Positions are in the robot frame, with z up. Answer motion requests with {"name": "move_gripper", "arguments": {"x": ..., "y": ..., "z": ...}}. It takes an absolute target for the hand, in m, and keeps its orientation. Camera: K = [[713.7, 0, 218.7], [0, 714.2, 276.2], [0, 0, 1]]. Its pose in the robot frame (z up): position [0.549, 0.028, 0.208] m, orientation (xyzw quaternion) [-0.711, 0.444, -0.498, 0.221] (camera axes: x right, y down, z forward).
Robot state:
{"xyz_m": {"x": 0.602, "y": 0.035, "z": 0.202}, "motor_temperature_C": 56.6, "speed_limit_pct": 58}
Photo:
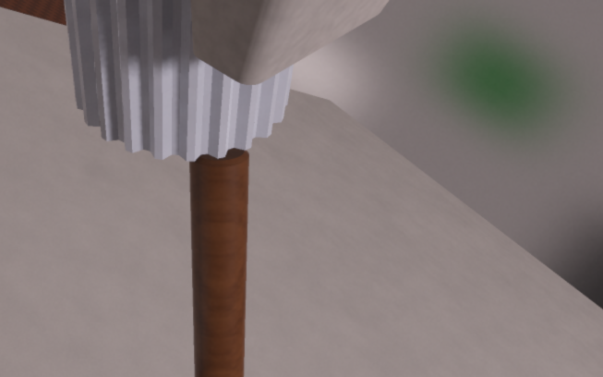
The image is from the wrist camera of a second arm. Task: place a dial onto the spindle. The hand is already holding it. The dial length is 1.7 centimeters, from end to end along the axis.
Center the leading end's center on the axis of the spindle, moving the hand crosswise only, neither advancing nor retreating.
{"name": "move_gripper", "arguments": {"x": 0.602, "y": 0.032, "z": 0.204}}
